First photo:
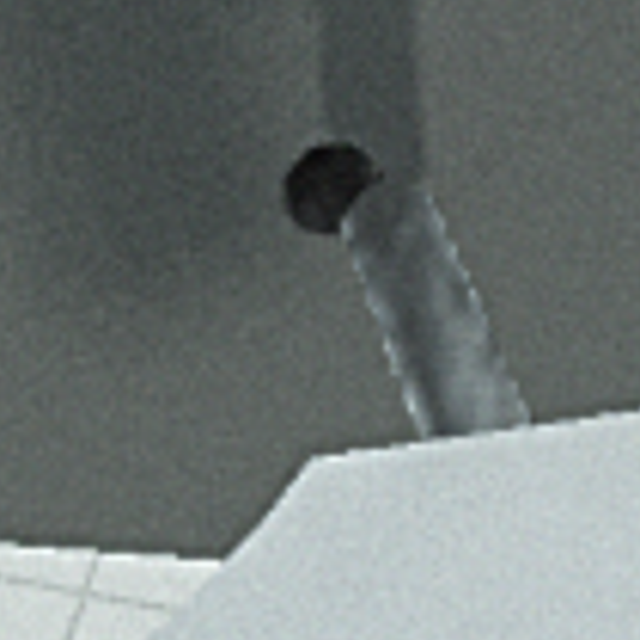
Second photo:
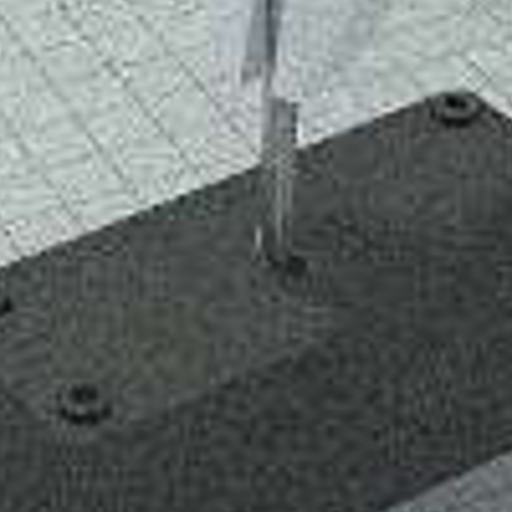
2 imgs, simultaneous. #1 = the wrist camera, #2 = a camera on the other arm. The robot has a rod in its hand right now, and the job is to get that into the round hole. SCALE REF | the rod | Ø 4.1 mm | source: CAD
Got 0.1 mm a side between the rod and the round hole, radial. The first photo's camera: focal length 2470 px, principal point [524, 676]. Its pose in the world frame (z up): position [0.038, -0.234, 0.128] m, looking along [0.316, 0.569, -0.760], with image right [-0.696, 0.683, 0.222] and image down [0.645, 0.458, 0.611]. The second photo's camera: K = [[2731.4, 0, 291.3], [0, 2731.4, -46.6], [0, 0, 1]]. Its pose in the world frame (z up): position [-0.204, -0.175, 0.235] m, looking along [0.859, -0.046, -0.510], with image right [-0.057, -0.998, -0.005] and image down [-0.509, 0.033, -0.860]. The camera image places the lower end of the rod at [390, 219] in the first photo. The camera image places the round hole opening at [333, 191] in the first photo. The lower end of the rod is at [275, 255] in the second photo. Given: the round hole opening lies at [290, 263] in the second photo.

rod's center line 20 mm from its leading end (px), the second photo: [280, 122]
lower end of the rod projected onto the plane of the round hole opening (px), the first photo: [381, 195]
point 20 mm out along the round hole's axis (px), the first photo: [421, 442]
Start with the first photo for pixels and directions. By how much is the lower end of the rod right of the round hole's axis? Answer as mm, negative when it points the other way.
+1.9
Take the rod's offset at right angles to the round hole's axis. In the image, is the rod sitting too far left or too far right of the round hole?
Right
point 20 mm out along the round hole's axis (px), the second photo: [289, 128]
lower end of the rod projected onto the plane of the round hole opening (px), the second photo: [275, 269]
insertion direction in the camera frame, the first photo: [-0.22, -0.61, 0.76]
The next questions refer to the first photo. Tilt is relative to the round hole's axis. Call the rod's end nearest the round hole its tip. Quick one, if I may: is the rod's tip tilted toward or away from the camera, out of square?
Away
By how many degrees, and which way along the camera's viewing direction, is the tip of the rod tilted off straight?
3° away from the camera
